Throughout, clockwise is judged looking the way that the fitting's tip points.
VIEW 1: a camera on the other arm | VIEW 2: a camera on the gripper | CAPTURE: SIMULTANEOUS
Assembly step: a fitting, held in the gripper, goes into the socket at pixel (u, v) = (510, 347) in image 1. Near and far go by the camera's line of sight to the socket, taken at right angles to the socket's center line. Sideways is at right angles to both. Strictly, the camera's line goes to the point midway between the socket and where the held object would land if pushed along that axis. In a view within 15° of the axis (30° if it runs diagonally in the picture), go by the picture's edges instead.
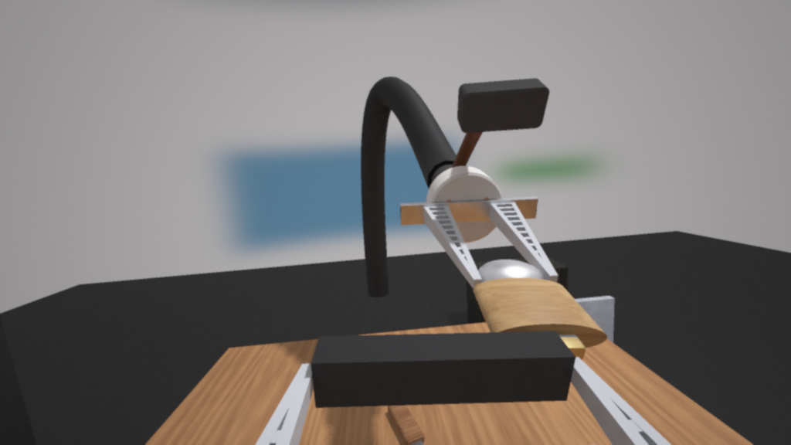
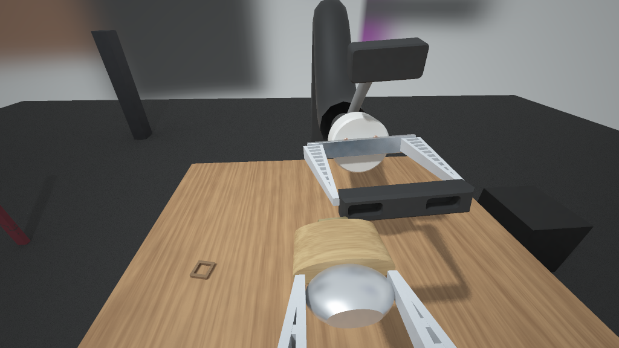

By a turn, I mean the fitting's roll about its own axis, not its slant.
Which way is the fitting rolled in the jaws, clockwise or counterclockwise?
counterclockwise
